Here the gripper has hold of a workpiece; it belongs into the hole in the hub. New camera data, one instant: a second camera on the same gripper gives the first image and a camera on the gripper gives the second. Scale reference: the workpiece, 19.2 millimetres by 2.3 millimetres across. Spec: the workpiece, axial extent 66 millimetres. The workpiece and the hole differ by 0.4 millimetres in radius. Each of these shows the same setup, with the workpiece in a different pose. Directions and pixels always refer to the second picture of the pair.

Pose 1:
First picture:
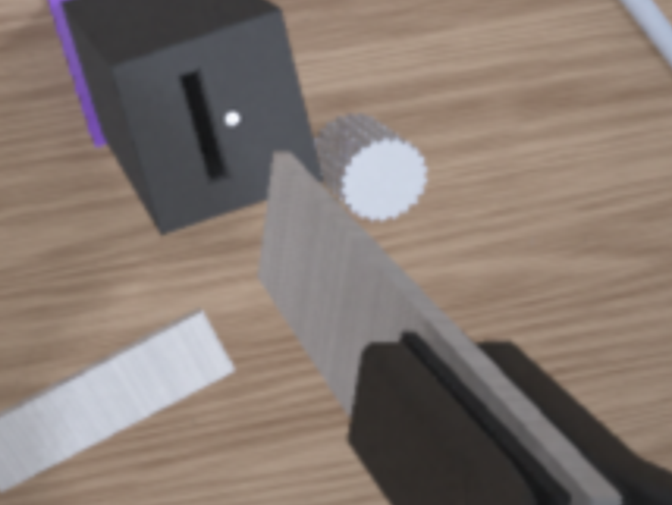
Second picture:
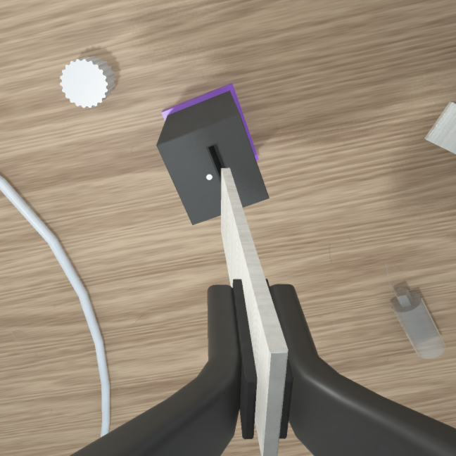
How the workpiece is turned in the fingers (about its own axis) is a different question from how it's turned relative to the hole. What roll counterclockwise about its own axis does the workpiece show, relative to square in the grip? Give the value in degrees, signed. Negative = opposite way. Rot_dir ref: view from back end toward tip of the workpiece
0.0
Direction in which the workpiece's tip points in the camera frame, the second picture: [-0.04, -0.41, 0.91]

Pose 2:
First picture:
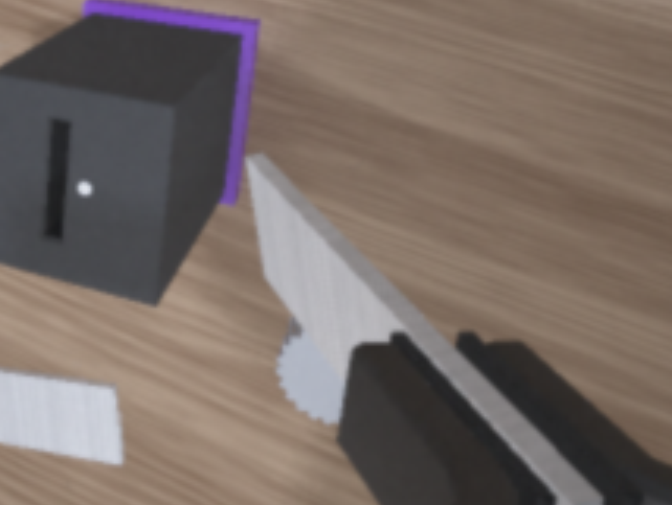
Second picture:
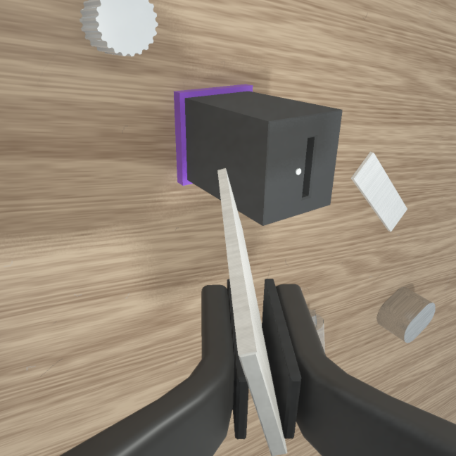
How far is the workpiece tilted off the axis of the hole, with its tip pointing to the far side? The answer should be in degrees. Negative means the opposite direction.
27.3
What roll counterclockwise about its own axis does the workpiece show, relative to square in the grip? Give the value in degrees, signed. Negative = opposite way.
15.3
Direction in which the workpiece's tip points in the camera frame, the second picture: [0.00, -0.41, 0.91]

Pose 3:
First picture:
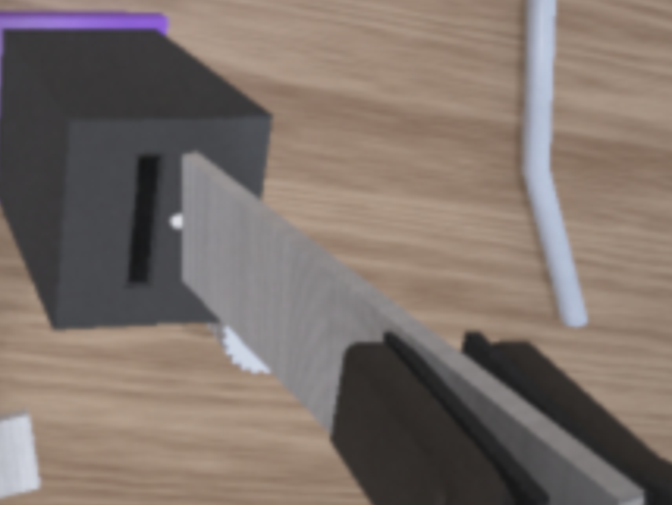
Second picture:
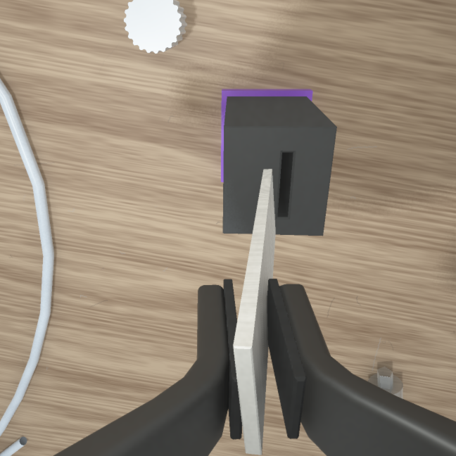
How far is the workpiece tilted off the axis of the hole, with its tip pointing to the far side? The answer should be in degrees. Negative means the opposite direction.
2.2
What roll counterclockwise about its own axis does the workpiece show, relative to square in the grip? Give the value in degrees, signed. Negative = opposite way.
6.3
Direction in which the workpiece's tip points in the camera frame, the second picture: [0.19, -0.40, 0.90]

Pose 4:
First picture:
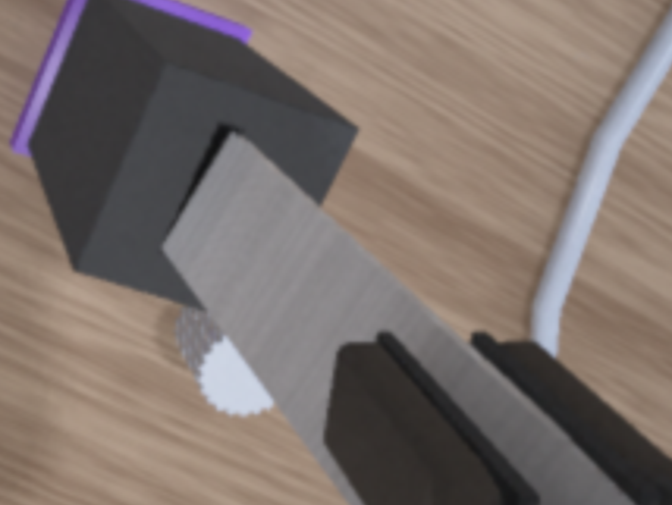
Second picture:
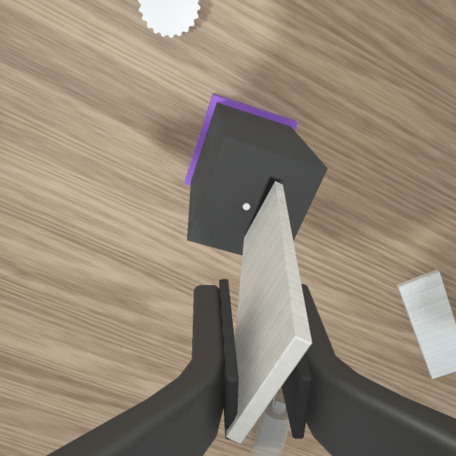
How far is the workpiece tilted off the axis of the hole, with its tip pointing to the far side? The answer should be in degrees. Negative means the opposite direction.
7.2
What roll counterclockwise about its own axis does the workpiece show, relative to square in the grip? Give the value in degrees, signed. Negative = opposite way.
-25.0
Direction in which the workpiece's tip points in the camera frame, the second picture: [0.14, -0.33, 0.93]
